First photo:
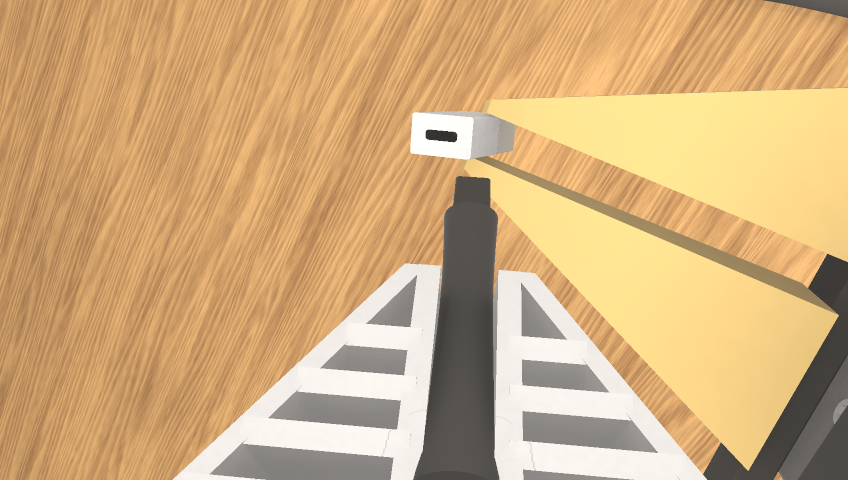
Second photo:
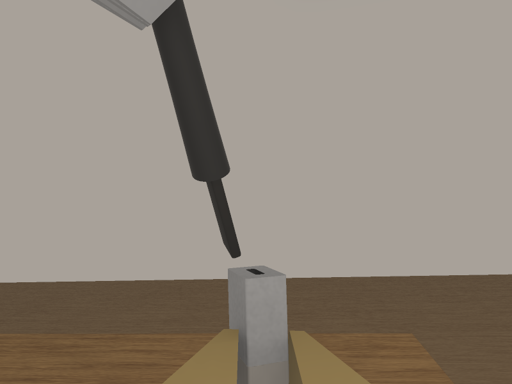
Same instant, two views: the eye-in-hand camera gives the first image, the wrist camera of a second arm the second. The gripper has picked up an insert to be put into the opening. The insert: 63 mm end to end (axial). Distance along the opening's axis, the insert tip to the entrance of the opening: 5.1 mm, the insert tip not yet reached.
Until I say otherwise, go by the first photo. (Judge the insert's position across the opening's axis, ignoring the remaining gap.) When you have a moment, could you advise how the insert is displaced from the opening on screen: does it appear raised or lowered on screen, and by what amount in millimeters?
Lowered, 8.2 mm

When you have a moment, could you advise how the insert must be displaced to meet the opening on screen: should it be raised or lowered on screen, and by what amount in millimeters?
Raised, 8.2 mm

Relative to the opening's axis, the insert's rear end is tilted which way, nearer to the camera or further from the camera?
nearer

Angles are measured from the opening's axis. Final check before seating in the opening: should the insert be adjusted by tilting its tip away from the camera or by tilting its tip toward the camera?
It should be adjusted by tilting its tip 15.1° toward the camera.

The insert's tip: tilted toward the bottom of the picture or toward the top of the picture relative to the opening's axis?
up

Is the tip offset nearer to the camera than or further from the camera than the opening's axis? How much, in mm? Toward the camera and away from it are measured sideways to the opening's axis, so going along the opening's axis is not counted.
nearer, 6.3 mm

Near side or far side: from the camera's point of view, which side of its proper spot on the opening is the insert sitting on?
Near side

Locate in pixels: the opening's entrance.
(441, 135)

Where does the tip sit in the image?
(473, 180)

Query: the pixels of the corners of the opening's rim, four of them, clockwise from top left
(425, 129), (457, 132), (456, 142), (425, 139)

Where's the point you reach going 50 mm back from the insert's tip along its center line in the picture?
(461, 393)

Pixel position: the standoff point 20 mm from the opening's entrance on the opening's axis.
(387, 141)

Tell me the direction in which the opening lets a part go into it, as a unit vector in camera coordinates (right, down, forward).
[0.42, -0.16, 0.89]

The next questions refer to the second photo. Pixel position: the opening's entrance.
(255, 271)

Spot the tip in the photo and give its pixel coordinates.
(232, 249)

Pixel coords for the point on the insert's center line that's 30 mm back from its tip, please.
(174, 38)

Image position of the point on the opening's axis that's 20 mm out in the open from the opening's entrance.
(251, 155)

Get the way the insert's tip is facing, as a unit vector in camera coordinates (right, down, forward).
[0.21, 0.90, 0.39]

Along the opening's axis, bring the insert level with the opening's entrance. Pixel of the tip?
(233, 283)

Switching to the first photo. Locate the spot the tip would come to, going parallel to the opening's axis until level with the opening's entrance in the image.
(483, 177)

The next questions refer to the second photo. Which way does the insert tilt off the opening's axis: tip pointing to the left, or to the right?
right
